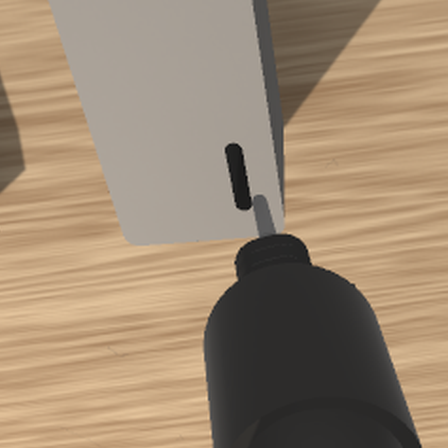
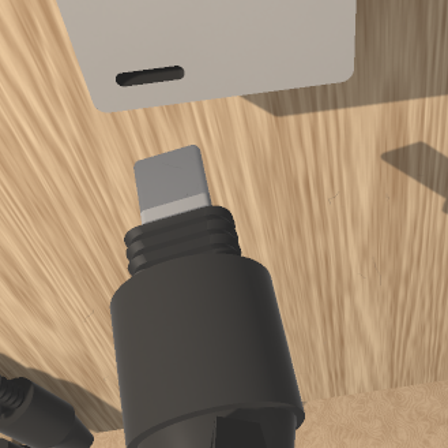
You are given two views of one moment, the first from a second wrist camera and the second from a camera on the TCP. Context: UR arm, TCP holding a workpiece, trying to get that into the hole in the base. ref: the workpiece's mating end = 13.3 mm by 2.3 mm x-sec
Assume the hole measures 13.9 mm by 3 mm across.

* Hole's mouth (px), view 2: [150, 76]

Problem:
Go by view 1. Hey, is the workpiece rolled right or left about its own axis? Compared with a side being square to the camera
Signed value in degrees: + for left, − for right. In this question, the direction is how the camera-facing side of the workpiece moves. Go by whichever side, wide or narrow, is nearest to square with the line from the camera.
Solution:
3
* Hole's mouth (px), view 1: [238, 178]

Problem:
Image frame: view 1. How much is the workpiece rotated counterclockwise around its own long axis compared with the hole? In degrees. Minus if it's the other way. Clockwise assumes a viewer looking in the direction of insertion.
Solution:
6

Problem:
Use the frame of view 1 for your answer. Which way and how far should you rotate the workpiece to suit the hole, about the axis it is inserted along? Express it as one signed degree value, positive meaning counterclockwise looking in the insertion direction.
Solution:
-6°
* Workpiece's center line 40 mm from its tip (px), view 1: [303, 390]
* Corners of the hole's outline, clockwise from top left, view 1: [223, 144], [241, 143], [253, 209], [236, 211]
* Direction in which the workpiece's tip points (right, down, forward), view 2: [-0.20, -0.88, 0.42]
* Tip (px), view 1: [267, 229]
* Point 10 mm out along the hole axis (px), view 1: [237, 212]
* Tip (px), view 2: [166, 156]
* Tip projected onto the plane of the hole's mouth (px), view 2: [166, 99]
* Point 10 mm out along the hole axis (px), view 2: [149, 107]

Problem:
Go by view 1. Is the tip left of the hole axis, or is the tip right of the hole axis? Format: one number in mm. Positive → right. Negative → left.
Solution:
5

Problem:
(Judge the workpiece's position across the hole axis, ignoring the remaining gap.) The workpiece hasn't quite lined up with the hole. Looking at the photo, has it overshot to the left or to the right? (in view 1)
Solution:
It has overshot to the right.

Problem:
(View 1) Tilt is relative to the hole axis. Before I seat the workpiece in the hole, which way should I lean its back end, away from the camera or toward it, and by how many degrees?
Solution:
Away from the camera, by 7 degrees.

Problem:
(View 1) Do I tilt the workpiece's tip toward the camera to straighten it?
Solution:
Yes.
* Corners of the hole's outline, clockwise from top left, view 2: [114, 73], [182, 64], [185, 78], [118, 87]

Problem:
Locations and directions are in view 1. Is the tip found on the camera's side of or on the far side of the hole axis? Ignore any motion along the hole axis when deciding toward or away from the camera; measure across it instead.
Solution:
Camera's side

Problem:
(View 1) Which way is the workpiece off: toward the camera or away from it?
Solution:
Toward the camera, 3 mm.
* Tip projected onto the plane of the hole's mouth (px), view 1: [268, 165]
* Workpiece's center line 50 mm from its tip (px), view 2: [209, 392]
